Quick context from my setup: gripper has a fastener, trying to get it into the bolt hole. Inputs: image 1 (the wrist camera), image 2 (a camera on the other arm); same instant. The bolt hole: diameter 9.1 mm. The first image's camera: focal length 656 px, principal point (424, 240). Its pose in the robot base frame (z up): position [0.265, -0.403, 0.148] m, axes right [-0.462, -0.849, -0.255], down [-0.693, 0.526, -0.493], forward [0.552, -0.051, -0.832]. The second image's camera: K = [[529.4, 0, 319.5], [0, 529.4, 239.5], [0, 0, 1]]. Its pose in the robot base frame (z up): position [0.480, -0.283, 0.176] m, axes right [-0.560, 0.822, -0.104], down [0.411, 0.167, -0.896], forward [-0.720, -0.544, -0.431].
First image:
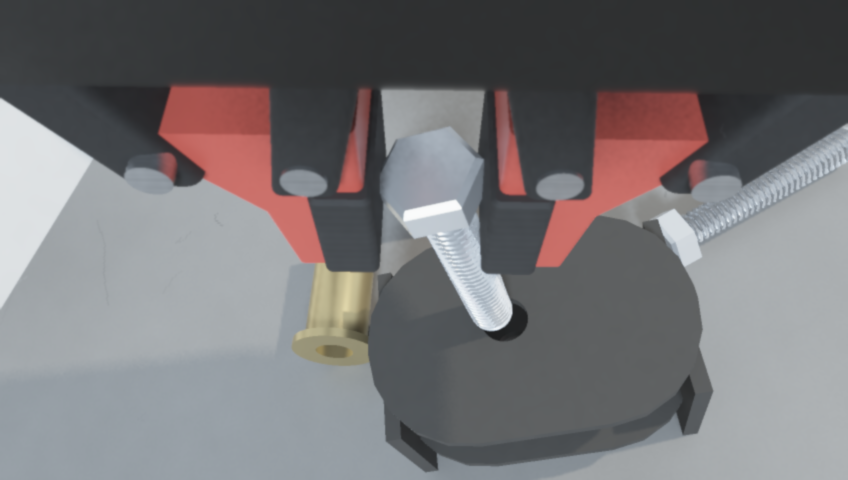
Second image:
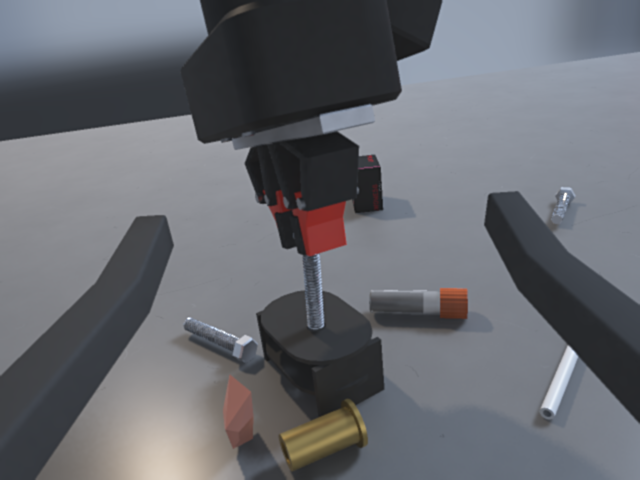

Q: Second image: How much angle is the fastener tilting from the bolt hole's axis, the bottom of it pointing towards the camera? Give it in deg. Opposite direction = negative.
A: 1
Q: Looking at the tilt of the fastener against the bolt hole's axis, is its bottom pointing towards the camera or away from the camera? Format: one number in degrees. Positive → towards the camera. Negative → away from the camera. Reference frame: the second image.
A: 1
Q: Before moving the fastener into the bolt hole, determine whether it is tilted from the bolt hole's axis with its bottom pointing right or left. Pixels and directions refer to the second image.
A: Left
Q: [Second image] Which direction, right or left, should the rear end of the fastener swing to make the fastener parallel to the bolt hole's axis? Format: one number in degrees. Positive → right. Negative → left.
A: -3
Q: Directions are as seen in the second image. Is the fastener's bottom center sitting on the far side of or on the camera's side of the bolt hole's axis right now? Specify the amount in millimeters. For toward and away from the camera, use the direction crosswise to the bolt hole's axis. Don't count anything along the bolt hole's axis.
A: Camera's side, 2.2 mm
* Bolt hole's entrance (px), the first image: (504, 319)
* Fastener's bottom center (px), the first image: (492, 311)
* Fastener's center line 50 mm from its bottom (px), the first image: (427, 172)
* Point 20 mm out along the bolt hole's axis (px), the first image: (486, 272)
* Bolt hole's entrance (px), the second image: (316, 325)
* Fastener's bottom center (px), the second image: (315, 325)
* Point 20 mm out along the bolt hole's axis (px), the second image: (311, 289)
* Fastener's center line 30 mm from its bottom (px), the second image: (311, 268)
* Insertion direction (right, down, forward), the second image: [0.10, 0.90, 0.43]
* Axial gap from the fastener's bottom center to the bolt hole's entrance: 1.9 mm
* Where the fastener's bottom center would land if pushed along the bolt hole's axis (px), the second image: (316, 328)
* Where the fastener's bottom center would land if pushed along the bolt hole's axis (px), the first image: (493, 315)
